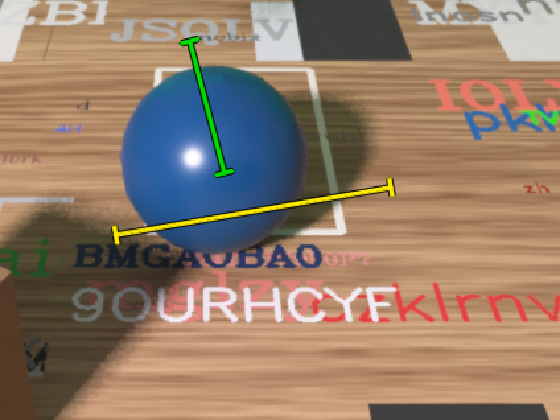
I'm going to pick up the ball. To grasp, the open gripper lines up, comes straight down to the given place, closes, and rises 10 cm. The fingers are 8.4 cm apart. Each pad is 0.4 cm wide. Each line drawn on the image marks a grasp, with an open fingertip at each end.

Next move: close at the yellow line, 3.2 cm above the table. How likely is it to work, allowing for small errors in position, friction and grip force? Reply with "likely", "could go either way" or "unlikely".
unlikely
